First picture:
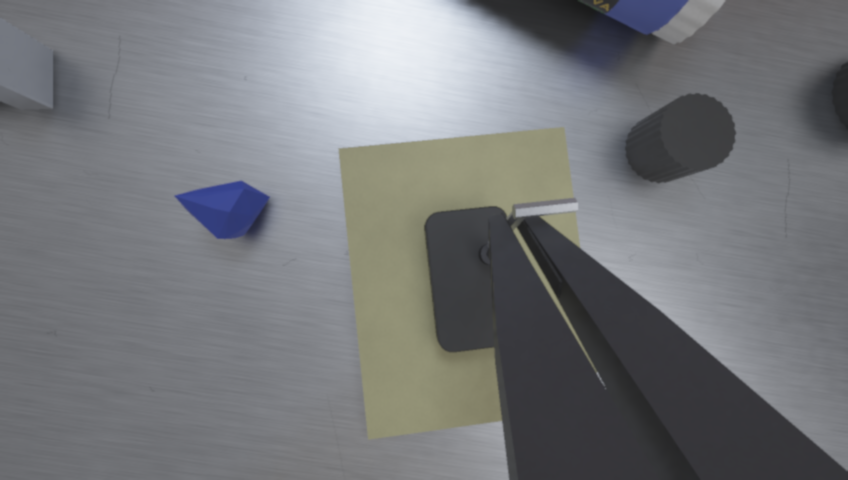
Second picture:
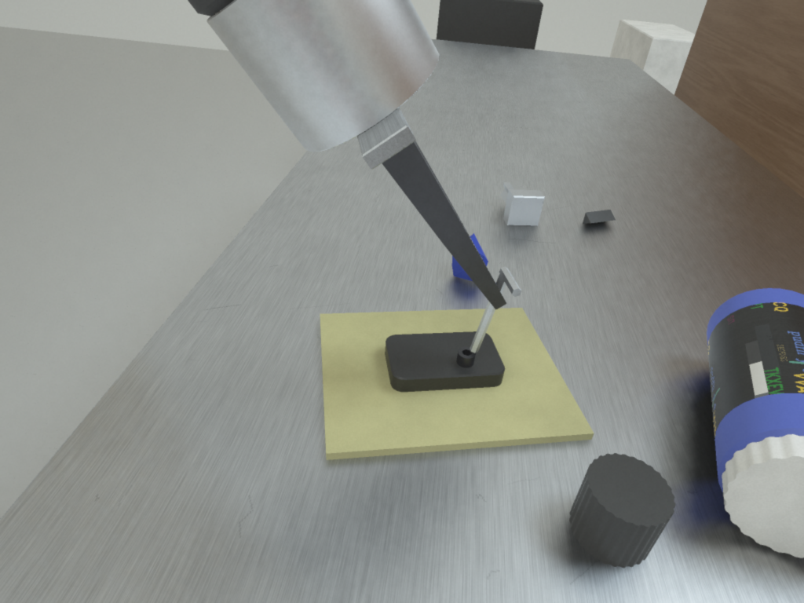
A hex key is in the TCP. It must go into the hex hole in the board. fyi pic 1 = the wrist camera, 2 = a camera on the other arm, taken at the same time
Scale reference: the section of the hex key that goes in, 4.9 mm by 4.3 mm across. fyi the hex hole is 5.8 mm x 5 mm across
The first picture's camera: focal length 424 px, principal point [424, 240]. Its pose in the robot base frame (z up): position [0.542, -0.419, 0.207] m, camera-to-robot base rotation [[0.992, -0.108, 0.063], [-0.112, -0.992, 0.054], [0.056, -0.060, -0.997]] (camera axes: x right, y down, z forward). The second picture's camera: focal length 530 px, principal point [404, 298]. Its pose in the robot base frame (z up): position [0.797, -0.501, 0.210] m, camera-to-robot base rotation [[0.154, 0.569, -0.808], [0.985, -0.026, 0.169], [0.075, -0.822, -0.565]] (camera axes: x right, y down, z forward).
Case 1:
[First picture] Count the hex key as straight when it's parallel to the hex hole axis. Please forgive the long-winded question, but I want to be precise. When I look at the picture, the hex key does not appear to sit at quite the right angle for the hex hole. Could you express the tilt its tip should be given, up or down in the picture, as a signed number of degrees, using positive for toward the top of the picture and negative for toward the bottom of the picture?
+9.9°
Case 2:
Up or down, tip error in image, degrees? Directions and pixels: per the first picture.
Down 9.9°
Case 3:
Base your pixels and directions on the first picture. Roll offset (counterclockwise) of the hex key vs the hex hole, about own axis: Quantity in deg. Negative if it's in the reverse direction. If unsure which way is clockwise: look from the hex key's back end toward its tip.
0.0
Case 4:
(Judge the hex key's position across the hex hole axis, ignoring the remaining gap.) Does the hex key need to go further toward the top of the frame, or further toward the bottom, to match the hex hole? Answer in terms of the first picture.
Further toward the bottom
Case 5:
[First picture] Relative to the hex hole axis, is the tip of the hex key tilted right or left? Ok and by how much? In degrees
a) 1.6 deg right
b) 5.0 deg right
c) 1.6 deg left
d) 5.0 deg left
a
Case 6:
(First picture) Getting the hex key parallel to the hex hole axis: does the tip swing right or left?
Left
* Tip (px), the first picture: [492, 245]
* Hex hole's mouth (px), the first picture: [492, 253]
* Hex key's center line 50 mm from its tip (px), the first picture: [520, 211]
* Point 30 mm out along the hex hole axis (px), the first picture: [509, 251]
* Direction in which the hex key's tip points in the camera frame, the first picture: [-0.03, 0.23, 0.97]
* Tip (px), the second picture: [473, 350]
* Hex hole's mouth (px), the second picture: [466, 352]
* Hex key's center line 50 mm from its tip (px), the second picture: [504, 274]
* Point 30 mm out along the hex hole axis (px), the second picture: [475, 308]
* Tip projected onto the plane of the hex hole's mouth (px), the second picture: [473, 352]
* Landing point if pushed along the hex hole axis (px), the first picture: [491, 245]
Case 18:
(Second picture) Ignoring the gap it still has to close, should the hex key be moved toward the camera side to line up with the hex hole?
Yes
